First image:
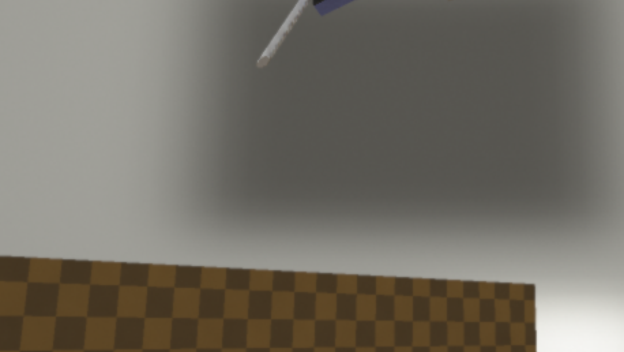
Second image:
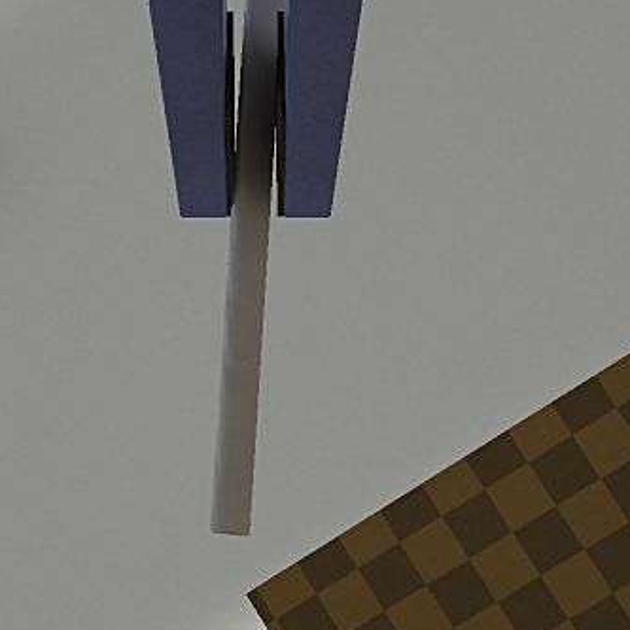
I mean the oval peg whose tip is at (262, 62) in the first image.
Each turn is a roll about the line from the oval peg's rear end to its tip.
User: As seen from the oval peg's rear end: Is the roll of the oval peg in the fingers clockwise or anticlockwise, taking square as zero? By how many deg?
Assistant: clockwise, 23°
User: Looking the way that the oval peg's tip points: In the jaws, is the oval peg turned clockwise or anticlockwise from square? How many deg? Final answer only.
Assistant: clockwise, 23°
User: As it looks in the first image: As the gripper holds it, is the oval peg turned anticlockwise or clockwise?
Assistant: anticlockwise
